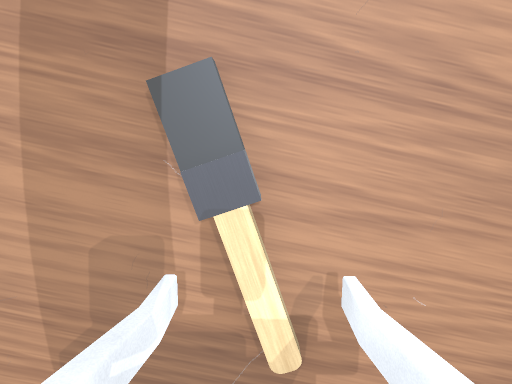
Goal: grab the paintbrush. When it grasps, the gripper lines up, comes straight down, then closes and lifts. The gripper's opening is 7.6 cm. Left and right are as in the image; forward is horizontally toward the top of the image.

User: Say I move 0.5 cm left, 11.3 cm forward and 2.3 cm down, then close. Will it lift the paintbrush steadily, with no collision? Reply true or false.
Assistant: false
